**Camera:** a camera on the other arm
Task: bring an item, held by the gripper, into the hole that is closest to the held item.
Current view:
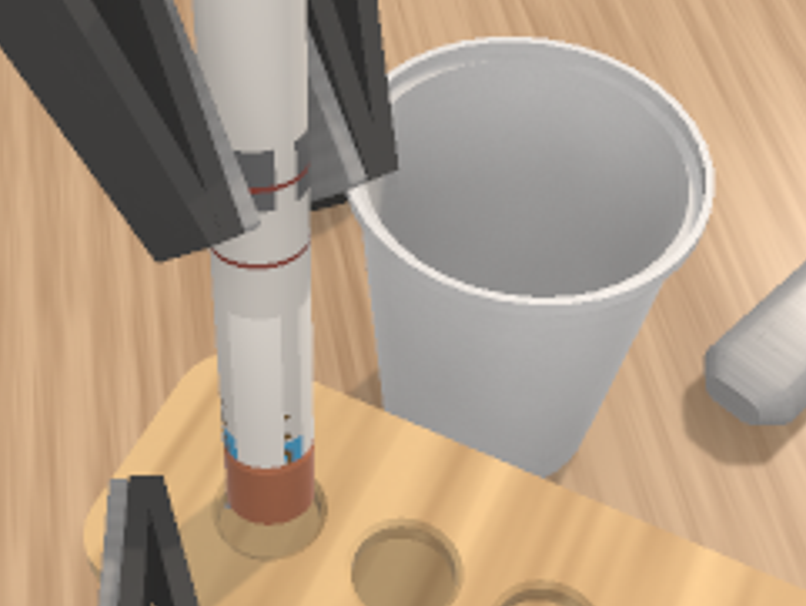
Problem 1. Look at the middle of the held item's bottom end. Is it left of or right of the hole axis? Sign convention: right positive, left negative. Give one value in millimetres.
0.2
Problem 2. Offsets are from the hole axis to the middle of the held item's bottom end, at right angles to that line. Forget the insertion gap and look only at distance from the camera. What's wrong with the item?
Too far from the camera.
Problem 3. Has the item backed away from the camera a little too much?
Yes
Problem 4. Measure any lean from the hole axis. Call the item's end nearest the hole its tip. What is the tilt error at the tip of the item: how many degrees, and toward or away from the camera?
13° toward the camera
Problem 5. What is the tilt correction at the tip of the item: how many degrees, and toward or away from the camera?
13° away from the camera
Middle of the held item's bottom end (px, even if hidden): [271, 498]
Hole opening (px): [269, 508]
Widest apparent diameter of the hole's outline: 103 px
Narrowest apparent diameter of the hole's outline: 90 px
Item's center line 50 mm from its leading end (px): [252, 81]
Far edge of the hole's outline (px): [268, 464]
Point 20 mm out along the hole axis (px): [266, 400]
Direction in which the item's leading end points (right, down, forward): [0.01, 0.80, 0.59]
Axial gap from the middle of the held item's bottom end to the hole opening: 0.9 mm
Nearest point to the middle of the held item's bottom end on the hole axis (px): [269, 504]
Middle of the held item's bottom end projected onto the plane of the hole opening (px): [271, 503]
